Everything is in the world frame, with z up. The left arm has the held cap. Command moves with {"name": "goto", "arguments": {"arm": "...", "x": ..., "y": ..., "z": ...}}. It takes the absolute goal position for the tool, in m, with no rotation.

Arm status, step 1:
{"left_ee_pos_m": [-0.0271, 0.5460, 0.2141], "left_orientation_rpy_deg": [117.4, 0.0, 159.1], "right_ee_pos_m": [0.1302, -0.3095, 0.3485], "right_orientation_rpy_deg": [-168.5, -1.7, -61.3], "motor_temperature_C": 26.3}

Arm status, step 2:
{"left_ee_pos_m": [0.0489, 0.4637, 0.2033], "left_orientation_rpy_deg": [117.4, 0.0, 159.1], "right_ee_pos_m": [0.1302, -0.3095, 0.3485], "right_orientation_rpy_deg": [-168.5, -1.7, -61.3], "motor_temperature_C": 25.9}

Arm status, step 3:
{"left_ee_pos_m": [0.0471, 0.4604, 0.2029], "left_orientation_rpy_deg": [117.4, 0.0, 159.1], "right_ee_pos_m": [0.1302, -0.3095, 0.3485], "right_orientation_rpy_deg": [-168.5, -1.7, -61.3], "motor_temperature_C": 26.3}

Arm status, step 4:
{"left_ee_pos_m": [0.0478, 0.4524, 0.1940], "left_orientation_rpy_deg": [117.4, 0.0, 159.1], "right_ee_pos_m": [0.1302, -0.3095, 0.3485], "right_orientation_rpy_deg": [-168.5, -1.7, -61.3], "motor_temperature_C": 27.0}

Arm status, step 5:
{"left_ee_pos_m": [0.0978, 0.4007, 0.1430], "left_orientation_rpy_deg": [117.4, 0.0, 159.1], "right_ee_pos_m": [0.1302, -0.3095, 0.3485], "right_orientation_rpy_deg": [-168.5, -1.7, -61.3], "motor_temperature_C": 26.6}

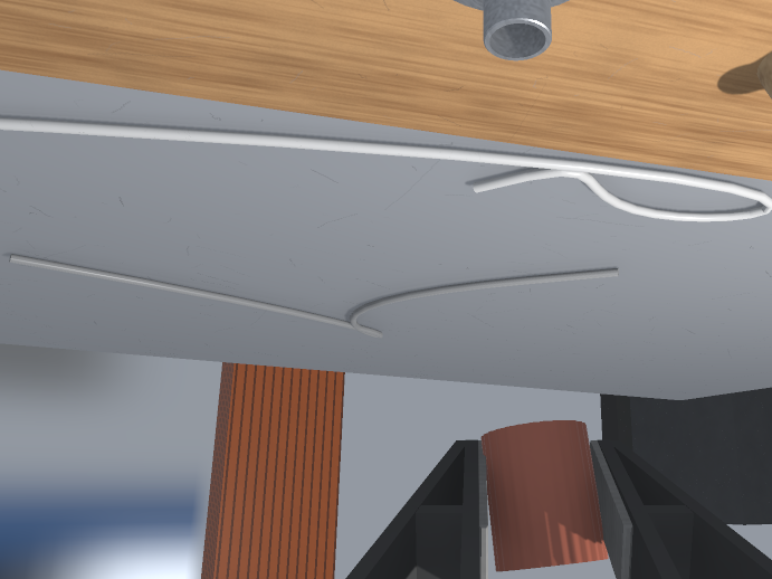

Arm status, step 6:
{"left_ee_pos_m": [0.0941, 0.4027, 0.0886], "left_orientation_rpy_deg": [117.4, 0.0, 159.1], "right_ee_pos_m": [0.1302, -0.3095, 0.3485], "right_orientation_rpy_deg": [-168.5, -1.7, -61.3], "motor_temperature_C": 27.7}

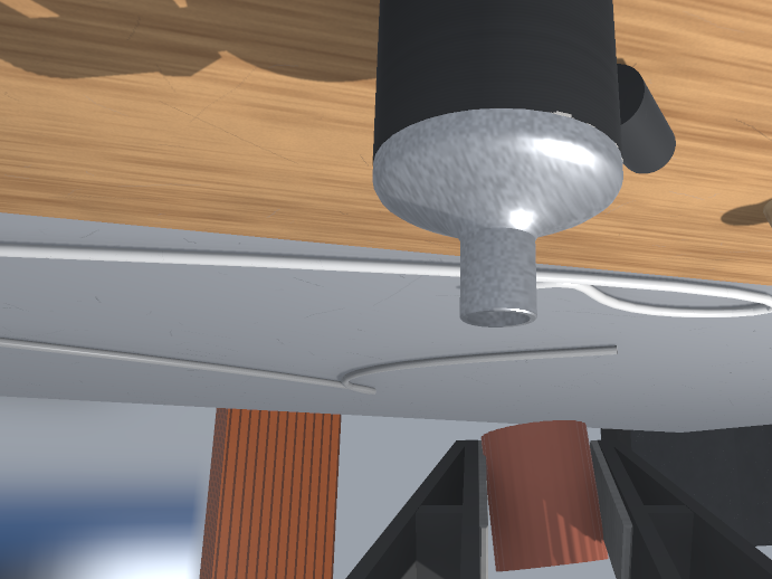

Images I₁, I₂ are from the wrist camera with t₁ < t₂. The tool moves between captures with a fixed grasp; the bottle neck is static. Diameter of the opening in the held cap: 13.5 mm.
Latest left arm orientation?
[117.4, 0.0, 159.1]

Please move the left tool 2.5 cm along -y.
{"name": "goto", "arguments": {"arm": "left", "x": 0.0941, "y": 0.3777, "z": 0.0886}}
